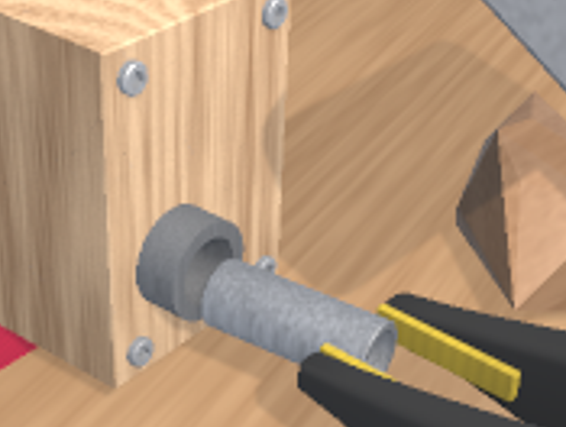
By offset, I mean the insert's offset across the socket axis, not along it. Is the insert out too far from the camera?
Yes
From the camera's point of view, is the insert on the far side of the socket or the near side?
The far side
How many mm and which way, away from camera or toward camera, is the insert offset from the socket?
2 mm away from the camera.
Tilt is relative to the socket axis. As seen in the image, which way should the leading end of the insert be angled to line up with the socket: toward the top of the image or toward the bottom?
top
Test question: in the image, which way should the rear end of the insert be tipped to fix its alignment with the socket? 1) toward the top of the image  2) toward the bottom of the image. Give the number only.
2
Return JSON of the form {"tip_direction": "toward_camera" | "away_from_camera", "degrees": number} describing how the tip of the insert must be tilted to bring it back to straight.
{"tip_direction": "away_from_camera", "degrees": 4.0}
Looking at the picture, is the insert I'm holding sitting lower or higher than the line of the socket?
lower
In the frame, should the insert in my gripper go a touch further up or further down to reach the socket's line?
up
